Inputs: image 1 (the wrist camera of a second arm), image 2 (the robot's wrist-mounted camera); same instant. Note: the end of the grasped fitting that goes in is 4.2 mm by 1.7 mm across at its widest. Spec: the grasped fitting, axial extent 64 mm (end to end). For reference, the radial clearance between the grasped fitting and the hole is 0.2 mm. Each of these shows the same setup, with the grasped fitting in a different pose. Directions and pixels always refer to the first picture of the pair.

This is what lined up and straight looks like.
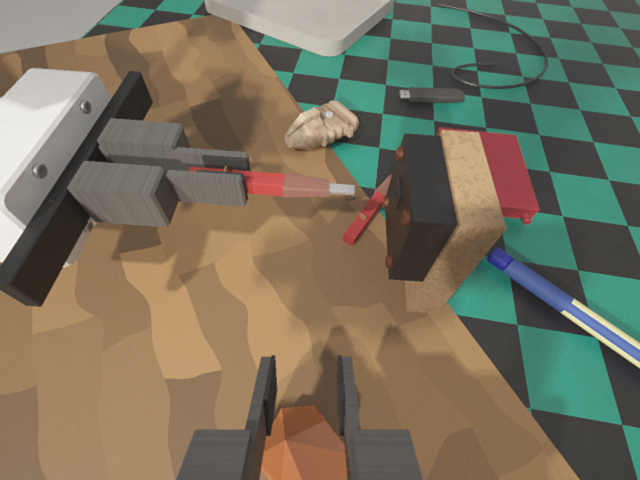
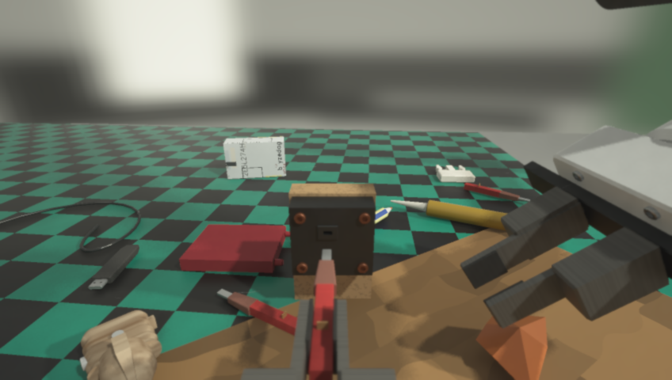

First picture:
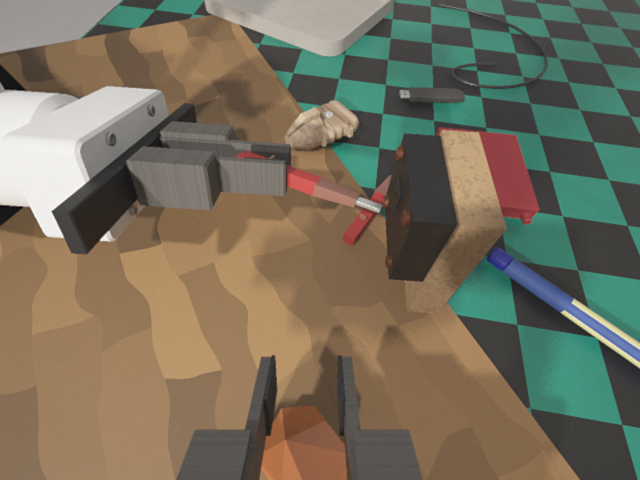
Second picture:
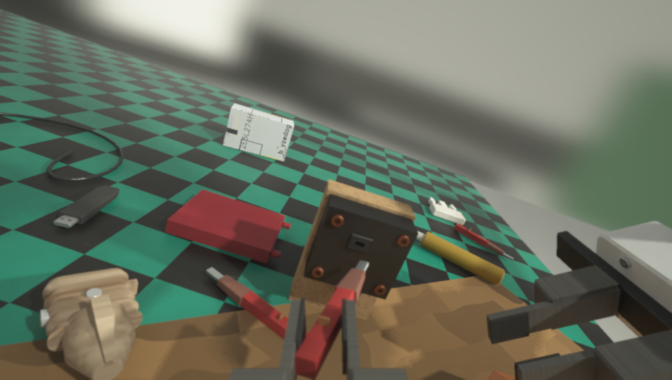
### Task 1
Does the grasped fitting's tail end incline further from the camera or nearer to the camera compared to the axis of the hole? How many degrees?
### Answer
Further, 14°

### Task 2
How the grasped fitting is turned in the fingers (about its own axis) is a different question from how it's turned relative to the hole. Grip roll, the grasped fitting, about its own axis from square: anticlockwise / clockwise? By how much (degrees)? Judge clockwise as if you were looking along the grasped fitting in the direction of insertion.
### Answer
Clockwise, 1°

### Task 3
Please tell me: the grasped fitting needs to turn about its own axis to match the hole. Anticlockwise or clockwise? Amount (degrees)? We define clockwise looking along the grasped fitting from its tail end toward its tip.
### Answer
Clockwise, 19°

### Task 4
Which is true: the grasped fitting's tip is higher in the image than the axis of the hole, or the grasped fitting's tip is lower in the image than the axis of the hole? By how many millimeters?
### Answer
Lower, 6.6 mm

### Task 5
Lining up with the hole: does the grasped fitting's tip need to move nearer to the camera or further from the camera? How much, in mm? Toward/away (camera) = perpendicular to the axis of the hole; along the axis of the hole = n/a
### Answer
Nearer, 1.8 mm
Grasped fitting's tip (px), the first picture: x=380, y=208

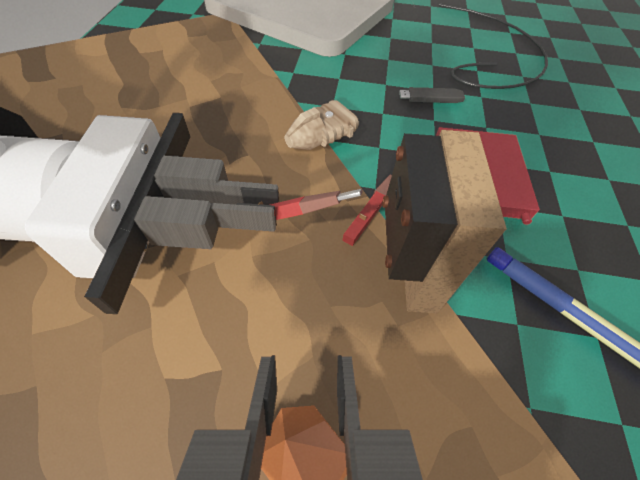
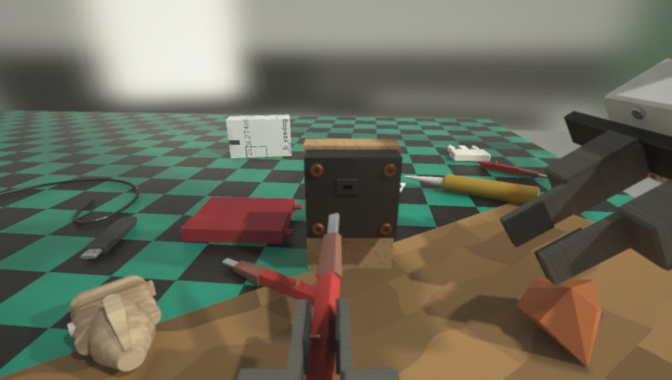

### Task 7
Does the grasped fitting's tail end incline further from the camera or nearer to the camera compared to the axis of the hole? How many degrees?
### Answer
Further, 25°

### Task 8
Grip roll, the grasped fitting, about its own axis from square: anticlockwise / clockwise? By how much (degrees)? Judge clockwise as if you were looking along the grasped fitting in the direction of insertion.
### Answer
Anticlockwise, 29°

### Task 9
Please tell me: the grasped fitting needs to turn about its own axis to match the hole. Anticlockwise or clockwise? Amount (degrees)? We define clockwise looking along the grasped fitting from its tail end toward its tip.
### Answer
Clockwise, 28°

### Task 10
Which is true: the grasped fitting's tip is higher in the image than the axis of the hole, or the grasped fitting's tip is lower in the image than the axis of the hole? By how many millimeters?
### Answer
Lower, 0.6 mm

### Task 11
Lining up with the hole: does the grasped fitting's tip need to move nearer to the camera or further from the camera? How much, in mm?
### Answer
Nearer, 9.4 mm
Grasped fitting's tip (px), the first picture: x=361, y=192
